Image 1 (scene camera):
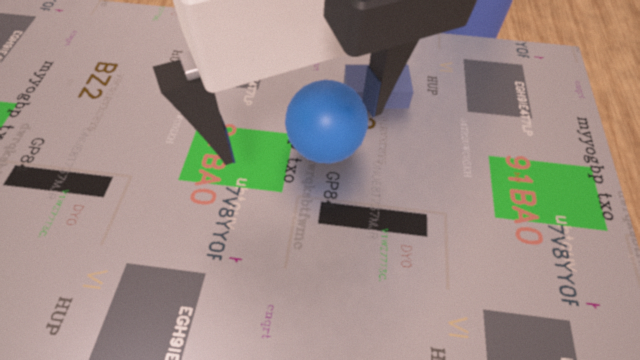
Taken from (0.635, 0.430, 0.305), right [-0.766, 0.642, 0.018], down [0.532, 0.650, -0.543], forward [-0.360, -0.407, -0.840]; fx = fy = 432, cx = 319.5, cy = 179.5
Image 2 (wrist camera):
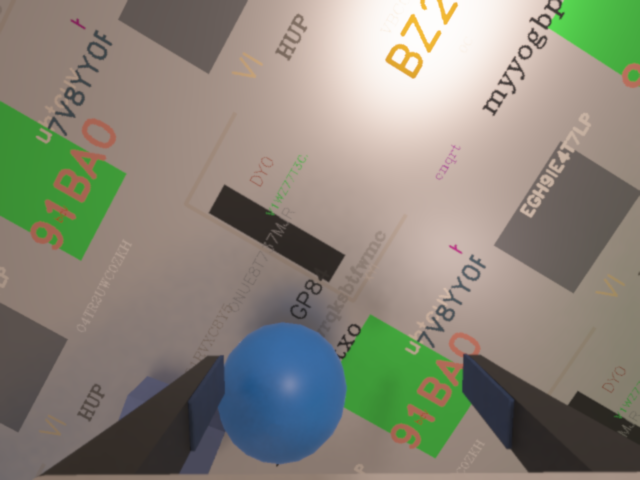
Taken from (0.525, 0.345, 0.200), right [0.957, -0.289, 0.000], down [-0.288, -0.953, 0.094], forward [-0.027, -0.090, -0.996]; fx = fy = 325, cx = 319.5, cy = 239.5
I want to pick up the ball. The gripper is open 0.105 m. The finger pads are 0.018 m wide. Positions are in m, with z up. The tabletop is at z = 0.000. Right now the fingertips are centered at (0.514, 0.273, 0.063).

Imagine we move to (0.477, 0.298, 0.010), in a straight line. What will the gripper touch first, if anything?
Nothing

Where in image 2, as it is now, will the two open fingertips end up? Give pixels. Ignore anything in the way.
(177, 308) and (353, 307)

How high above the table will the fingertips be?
0.010 m
